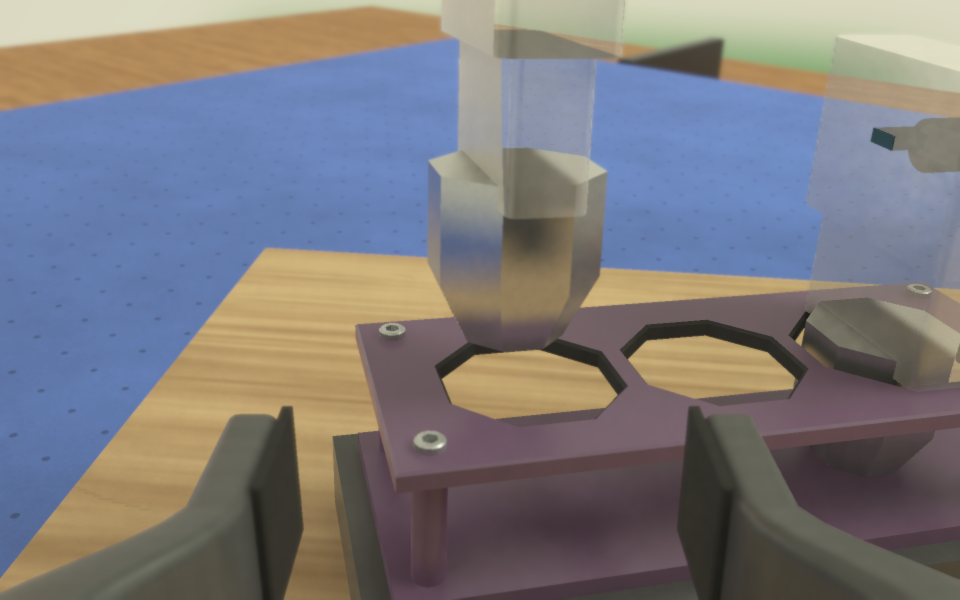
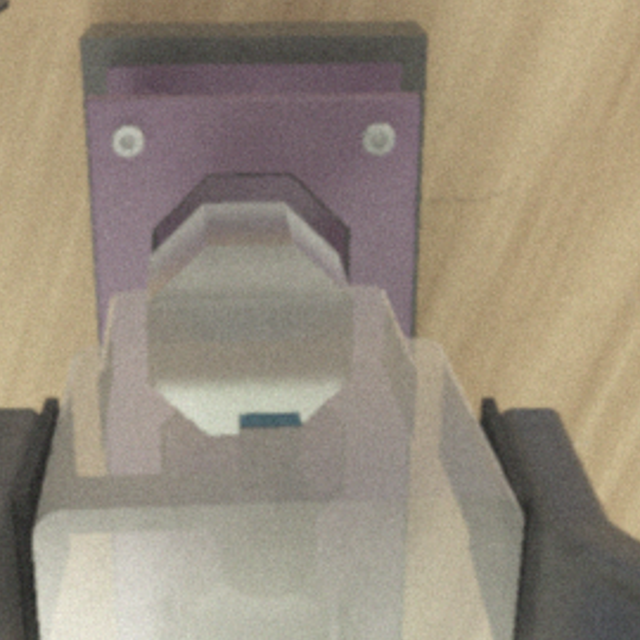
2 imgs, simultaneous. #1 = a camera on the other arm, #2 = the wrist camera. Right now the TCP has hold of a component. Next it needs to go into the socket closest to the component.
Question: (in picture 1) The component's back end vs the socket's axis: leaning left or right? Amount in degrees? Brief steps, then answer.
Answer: Tip at [510, 330]
30 mm back along its center line: [518, 128]
If it were straight, that would be at [520, 131]
The difference has a component of 2.4 px left
At about 7.38 px/mm, that's 2.4 / 7.38 = 0.3 mm
Its back end leans asin(0.3 / 30) = 1° that way, so its tip points right
Final answer: 1° left

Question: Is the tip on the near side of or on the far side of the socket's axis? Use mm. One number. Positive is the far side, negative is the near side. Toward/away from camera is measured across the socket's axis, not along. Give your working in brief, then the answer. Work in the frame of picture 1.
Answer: Picture 1: tip at [510, 330], socket at [529, 375]
Picture 2: tip at [240, 264], socket at [251, 268]
Let g be the gap along the axis, d the offset away from picture 1's camera, and s the offset to the right in picture 1
s ≈ -3.4 mm
In picture 1 it looks 6.4 mm out along the axis: 0.87 g + 0.48 d + 0.01 s = 6.4
In picture 2 it looks -1.4 mm across the axis (right is positive): 0.96 d - 0.26 s = -1.4
Solving: g = 8.7 mm, d = -2.4 mm
Final answer: -2.4

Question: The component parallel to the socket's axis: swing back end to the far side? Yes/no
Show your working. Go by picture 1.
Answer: If it were straight, the component would be seen about 64° from end-on
It's seen about 67° from end-on
Its back end leans 67 - 64 = 3° to the far side, so its tip points to the near side
Final answer: No

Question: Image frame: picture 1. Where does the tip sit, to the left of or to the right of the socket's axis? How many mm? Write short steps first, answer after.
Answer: Tip at [510, 330], socket at [529, 375]
Gap along the axis ≈ 8.7 mm
Pushed straight in, it lands at [507, 382]
Its miss has a component of 22.0 px left
Scale that way ≈ 6.56 px/mm
Offset = 22.0 / 6.56 = 3.4 mm
Final answer: 3.4 mm left
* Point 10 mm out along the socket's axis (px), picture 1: [533, 317]
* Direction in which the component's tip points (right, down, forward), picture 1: [-0.03, 0.93, 0.35]
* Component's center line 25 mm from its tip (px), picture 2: [250, 343]
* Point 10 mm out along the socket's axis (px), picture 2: [250, 295]
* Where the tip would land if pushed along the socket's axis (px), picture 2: [241, 242]
